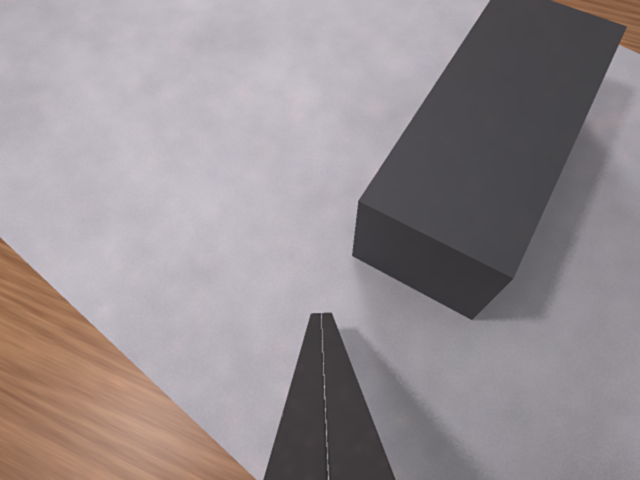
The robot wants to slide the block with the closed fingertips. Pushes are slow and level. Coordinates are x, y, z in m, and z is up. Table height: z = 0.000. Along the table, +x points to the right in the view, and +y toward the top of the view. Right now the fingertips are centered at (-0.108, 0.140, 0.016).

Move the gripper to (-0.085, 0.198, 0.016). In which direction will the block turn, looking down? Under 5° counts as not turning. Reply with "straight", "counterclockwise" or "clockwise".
clockwise
